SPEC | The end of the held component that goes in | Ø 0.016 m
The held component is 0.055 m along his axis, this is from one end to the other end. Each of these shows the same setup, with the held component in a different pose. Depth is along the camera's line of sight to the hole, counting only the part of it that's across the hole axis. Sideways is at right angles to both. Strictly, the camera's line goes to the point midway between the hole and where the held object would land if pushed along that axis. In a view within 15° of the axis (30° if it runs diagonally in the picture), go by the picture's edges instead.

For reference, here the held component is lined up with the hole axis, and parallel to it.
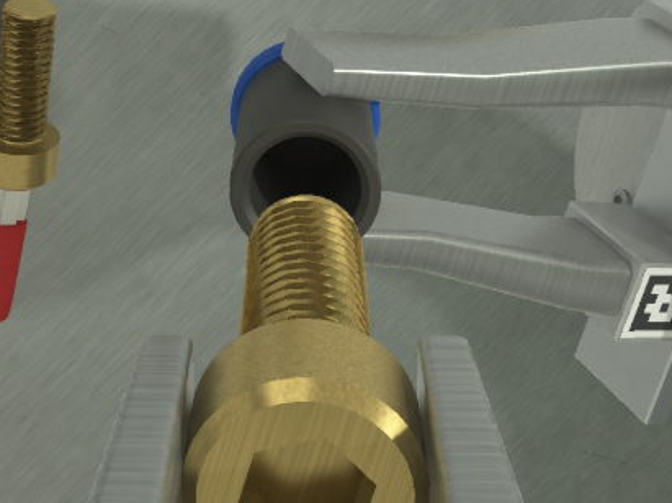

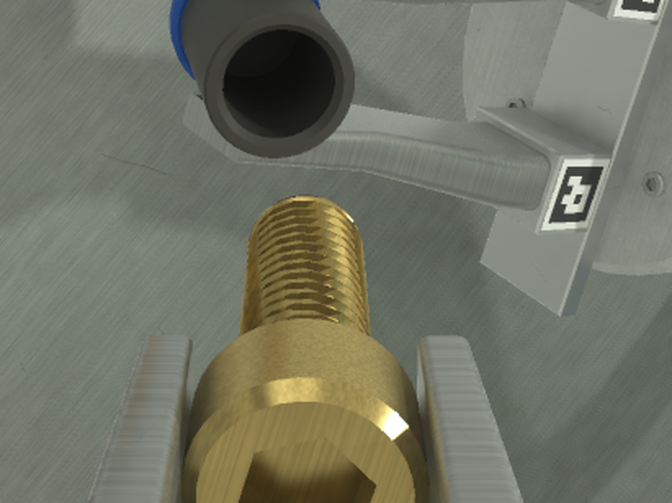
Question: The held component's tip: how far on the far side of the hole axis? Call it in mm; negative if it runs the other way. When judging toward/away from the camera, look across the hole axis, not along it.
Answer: 15

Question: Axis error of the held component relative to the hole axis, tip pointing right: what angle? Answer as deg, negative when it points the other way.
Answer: 10

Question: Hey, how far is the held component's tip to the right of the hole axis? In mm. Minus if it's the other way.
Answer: -7
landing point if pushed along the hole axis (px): (280, 189)
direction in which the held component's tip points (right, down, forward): [0.01, -0.22, 0.98]

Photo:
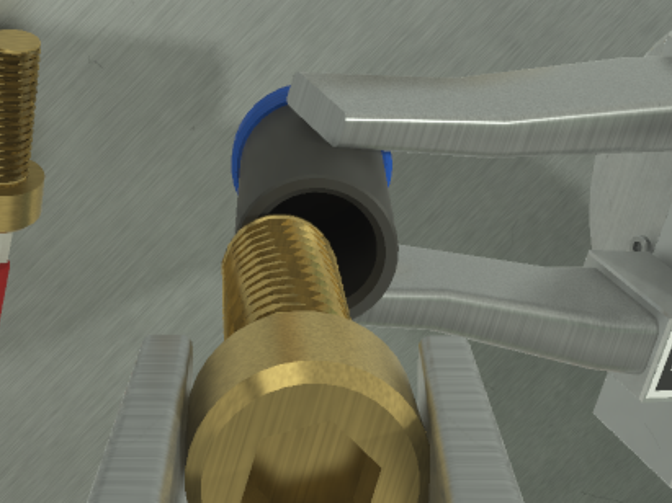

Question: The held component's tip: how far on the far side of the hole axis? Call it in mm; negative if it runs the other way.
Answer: 1

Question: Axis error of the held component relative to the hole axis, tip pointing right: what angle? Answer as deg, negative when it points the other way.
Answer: -4

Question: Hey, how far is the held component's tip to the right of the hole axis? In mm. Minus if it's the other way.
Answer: -5
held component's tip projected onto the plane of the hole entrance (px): (278, 263)
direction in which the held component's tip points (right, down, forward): [-0.06, -0.14, 0.99]

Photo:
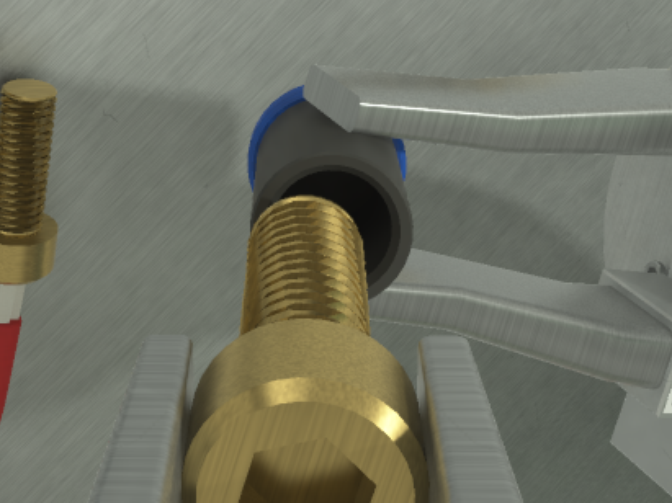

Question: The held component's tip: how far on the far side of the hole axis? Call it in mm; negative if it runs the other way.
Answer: 1

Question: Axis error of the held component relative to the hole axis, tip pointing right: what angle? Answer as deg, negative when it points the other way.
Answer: 1

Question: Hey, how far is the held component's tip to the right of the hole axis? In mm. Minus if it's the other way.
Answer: -4
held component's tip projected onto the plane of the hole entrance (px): (305, 236)
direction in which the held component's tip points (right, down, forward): [0.01, -0.22, 0.98]

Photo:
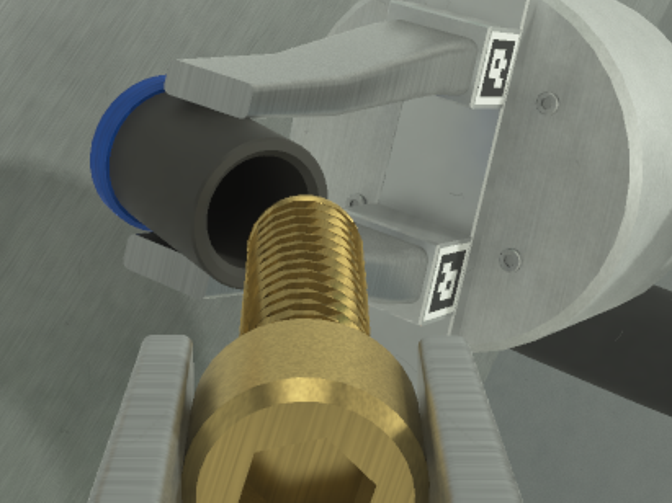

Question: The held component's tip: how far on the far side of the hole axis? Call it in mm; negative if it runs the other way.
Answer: 0

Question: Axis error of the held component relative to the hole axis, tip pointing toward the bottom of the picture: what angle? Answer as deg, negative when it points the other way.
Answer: -22

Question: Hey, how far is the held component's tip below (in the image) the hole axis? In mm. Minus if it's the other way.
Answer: 0
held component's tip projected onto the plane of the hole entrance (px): (259, 216)
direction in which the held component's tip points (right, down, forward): [0.01, -0.22, 0.98]

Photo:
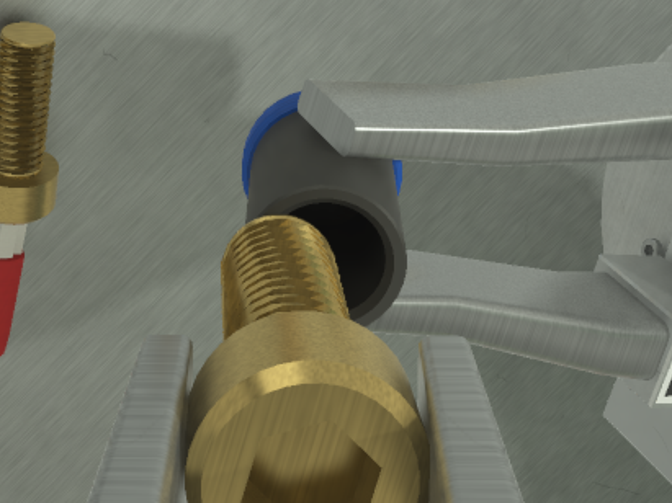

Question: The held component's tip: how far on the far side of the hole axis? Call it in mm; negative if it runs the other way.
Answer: 0

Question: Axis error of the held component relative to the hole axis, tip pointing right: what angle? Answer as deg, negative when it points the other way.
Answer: -5

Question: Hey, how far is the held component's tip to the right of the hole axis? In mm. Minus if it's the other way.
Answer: -7
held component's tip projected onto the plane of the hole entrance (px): (277, 263)
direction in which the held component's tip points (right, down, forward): [-0.06, -0.14, 0.99]

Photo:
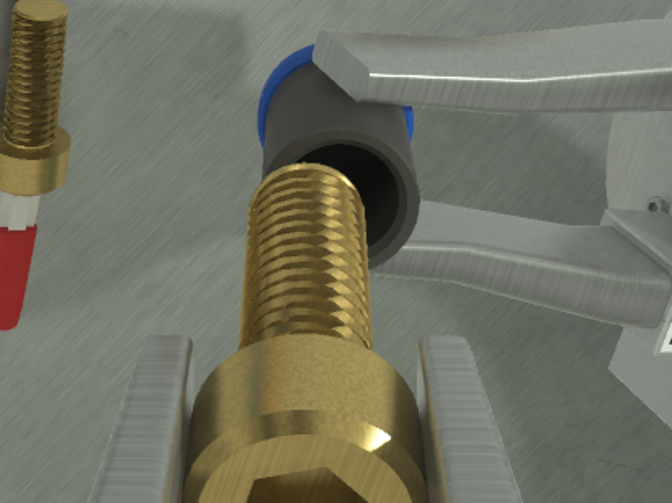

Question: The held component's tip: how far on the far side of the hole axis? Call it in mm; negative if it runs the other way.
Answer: -3

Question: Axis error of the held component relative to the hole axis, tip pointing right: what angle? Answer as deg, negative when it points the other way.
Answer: 0

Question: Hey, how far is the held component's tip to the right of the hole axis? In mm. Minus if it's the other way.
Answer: -5
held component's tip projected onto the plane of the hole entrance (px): (306, 183)
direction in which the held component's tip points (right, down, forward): [0.02, -0.35, 0.93]

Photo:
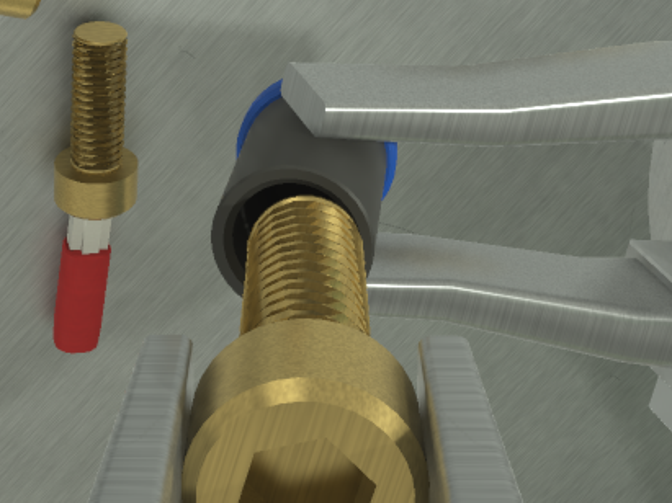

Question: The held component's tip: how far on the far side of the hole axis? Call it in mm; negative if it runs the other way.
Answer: -1

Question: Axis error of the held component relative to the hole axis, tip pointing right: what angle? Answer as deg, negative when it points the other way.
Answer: -6

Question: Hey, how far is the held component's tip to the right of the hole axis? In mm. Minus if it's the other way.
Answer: 2
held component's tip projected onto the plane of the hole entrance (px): (306, 242)
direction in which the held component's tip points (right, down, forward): [0.01, -0.22, 0.98]
